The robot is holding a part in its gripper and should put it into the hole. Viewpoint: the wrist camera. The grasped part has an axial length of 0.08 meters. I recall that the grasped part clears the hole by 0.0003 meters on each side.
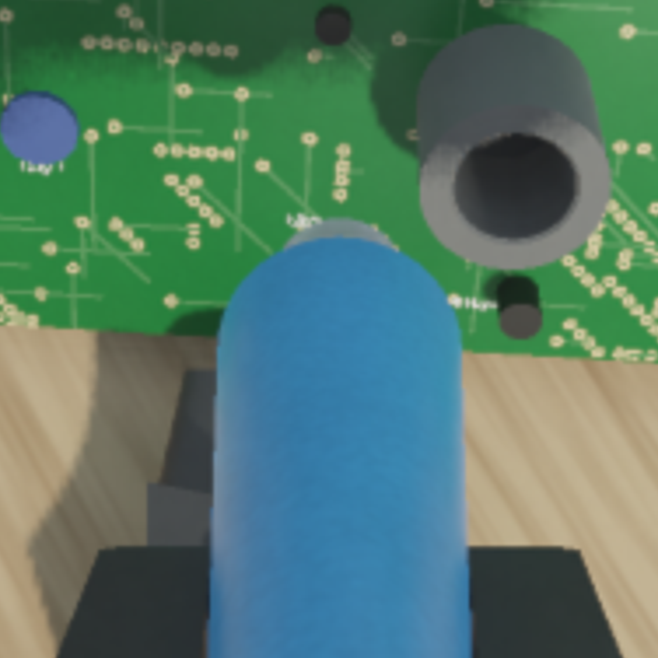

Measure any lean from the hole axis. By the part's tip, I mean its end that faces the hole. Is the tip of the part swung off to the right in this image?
No.
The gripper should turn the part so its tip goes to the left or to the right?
So the tip goes to the right.
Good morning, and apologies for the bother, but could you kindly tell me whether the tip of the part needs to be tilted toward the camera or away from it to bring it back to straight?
Toward
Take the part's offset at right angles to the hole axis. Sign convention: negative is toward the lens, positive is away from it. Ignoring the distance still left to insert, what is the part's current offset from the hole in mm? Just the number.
-4.8
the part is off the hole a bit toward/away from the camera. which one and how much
toward, 4.8 mm
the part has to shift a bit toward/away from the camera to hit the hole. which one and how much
away, 4.8 mm
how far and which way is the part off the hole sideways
15.1 mm left
